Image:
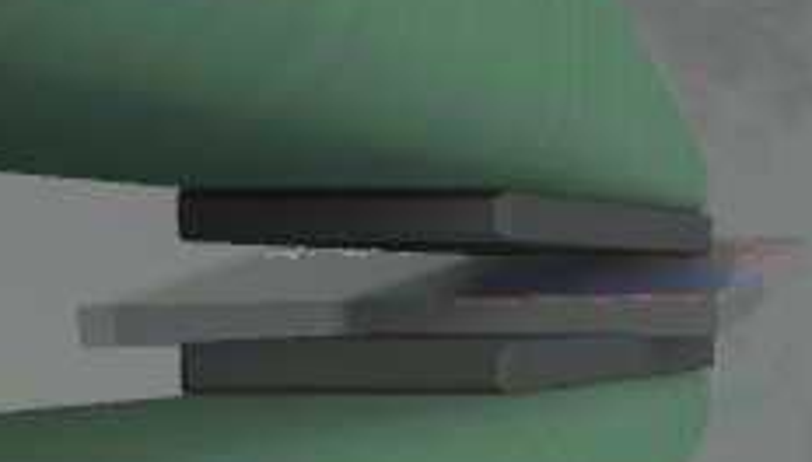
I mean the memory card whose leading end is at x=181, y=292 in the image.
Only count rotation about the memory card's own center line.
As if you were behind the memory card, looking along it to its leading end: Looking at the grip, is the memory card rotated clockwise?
No
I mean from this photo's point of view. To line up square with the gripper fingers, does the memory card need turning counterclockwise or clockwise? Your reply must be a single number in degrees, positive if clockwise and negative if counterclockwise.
8.2
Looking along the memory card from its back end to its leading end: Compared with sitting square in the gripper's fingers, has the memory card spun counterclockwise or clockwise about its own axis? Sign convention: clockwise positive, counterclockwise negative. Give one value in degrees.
-8.2
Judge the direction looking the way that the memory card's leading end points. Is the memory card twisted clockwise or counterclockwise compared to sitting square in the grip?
Counterclockwise
